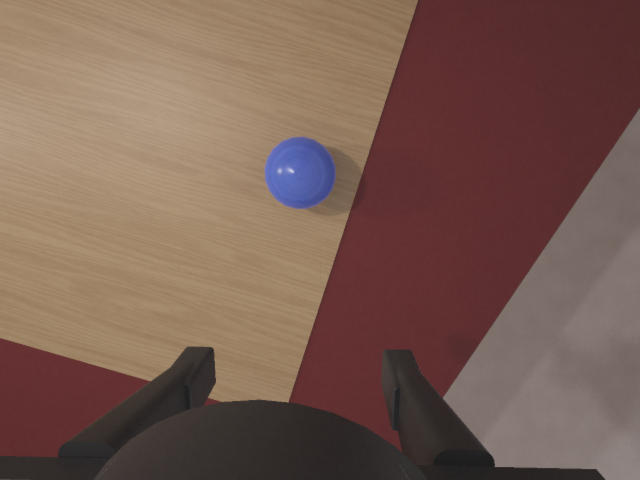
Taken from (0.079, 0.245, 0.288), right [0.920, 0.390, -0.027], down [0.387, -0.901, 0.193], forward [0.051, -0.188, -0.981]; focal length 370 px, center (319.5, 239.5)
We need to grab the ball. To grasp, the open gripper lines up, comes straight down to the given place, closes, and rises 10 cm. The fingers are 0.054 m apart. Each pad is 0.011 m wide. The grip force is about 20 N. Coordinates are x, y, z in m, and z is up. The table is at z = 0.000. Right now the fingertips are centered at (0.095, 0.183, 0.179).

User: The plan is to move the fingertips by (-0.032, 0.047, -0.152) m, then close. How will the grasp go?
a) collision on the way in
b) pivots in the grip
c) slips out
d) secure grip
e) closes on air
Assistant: d

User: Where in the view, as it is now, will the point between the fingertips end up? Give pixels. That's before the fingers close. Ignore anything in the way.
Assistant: (299, 178)

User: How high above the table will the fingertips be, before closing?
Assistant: 0.027 m

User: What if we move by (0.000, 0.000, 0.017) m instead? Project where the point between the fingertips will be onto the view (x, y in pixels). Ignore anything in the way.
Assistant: (292, 399)

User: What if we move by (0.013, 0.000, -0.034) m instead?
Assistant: (334, 335)

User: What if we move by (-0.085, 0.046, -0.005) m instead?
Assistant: (97, 127)

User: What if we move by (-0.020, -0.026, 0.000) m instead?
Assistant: (213, 409)

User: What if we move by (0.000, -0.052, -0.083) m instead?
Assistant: (276, 365)

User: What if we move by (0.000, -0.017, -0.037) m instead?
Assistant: (290, 354)

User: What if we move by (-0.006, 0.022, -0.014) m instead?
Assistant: (309, 286)

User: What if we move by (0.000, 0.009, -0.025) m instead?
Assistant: (312, 313)
